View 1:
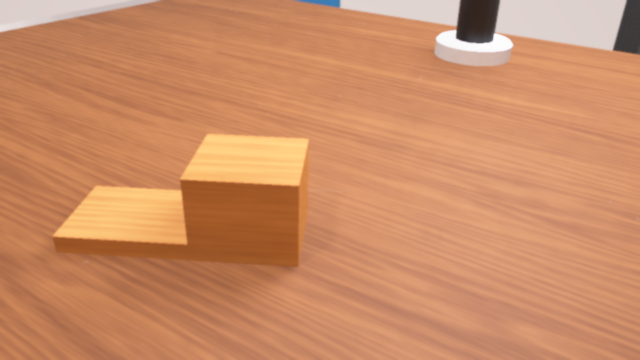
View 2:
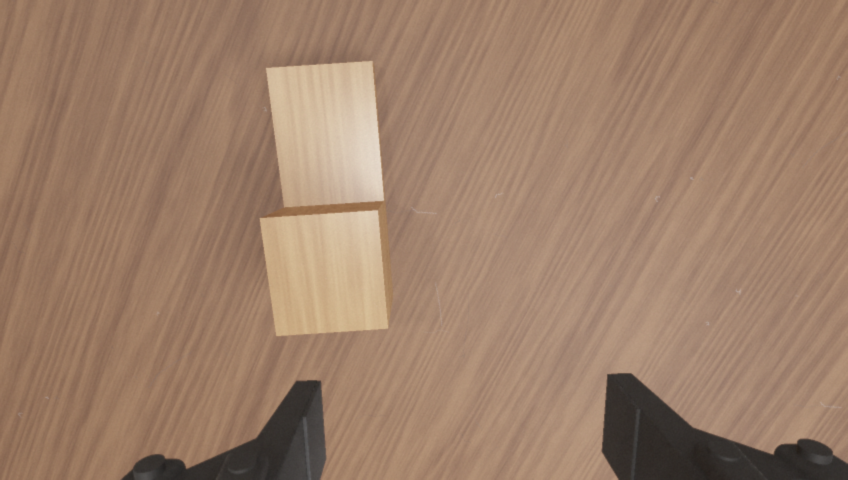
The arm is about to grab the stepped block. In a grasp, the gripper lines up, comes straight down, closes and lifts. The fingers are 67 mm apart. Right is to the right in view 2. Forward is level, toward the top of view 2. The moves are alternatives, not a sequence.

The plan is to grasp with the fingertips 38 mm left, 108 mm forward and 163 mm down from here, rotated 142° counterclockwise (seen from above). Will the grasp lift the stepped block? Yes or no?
No

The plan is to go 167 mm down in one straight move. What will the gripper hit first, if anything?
The stepped block

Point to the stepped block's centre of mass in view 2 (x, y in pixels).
(333, 235)

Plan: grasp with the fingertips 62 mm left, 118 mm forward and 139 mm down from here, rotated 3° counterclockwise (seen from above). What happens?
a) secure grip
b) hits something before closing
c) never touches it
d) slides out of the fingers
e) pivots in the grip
c

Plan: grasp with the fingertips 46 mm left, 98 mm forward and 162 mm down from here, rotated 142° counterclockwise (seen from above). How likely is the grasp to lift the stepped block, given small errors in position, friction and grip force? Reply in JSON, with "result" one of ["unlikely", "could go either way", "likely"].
{"result": "unlikely"}

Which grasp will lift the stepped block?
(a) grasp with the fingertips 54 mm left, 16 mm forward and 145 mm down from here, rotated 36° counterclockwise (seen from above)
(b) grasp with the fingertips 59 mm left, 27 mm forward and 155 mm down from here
(b)

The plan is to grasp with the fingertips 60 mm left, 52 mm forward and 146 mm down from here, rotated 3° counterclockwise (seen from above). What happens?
The fingers miss it, and close on air.

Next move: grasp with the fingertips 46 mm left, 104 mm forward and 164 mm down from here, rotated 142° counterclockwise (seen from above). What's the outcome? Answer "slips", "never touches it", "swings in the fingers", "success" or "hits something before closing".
slips

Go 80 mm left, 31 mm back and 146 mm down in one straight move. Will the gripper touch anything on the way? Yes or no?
Yes

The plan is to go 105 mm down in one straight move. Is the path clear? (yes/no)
yes

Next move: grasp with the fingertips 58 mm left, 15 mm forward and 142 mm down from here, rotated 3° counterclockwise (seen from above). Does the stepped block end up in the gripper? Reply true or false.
true

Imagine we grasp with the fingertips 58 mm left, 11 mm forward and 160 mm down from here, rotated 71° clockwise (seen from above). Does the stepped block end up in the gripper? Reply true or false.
false

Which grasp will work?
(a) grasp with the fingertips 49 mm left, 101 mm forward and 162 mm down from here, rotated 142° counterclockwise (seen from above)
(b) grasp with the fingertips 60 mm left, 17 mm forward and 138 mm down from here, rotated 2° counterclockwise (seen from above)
(b)
